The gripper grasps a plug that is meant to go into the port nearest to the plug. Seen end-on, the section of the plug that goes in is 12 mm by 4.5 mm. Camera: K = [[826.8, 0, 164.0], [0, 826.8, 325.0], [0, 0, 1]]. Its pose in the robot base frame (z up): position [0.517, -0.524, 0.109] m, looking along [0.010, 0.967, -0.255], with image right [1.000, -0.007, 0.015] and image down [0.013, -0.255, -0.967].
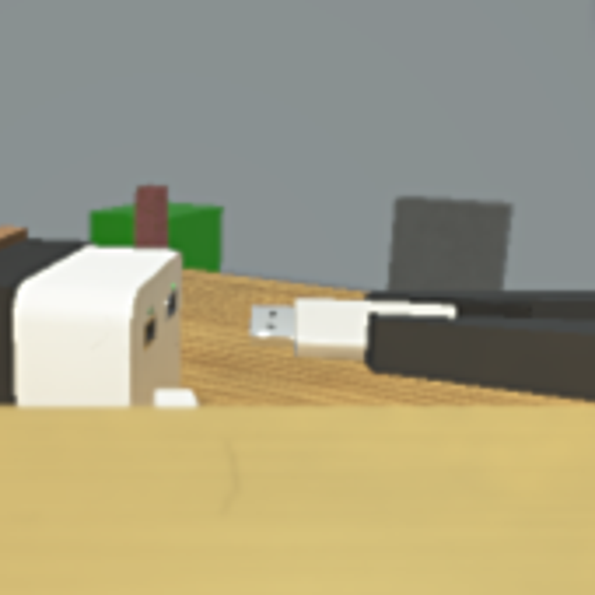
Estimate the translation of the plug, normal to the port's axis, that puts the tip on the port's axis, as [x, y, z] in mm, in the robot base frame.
[0.3, 1.7, 3.9]

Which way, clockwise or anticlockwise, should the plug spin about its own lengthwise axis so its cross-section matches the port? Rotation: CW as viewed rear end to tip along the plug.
clockwise

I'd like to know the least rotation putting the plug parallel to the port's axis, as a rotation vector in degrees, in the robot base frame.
[0, 0, -3]

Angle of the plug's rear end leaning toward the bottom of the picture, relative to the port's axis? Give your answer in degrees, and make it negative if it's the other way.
-1

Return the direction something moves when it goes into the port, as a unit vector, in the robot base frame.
[-0.98, 0.20, 0.00]

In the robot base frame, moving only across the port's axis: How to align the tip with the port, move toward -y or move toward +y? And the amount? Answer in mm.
Unclear from this view: probably between 1.0 mm -y and 14.0 mm +y. I'd look again from closer, or from another side.

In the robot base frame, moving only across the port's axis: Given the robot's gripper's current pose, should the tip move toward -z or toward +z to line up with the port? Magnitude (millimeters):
3.9 mm +z

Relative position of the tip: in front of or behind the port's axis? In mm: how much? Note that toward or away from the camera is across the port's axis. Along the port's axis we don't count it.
Unclear from this view: probably between 6.0 mm in front and 17.0 mm behind. I'd look again from closer, or from another side.

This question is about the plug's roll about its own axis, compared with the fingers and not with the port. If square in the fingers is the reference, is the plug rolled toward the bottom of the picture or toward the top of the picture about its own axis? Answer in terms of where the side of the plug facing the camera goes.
down
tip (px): (250, 325)
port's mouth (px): (171, 305)
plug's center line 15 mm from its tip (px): (306, 328)
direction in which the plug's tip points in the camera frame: [-0.99, -0.05, 0.13]
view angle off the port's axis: 80 degrees
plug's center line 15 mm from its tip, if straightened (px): (306, 328)
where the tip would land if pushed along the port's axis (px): (170, 320)
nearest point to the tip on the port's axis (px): (252, 310)
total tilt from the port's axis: 3 degrees
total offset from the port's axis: 4.3 mm
